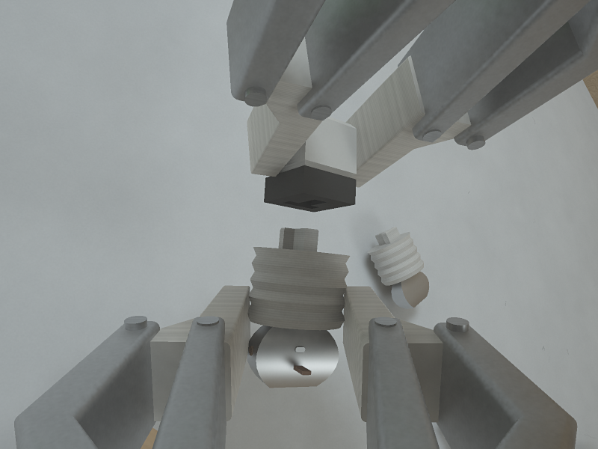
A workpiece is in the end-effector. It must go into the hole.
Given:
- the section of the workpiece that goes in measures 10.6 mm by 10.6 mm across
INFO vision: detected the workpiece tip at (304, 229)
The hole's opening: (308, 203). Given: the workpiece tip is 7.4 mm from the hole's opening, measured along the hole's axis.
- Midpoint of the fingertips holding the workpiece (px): (296, 315)
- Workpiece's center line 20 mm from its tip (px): (297, 299)
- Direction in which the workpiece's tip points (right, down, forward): [0.09, -0.99, 0.08]
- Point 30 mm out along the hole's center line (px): (303, 309)
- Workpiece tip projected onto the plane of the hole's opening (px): (305, 204)
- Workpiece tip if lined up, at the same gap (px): (307, 228)
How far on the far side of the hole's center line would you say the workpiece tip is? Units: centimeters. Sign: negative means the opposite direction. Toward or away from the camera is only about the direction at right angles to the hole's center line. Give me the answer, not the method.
+0.1
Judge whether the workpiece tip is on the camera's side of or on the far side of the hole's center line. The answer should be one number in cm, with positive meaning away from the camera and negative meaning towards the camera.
+0.1
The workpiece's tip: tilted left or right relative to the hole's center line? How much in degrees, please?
2° right
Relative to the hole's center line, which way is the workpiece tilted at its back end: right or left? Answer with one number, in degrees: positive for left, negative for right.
+2
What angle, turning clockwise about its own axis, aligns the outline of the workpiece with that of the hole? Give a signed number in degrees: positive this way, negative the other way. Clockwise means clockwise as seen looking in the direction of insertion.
+13
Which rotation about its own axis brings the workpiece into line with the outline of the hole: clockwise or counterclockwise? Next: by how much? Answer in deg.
13° clockwise
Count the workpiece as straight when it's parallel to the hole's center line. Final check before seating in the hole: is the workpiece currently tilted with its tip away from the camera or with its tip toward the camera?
It is tilted with its tip 4° toward the camera.
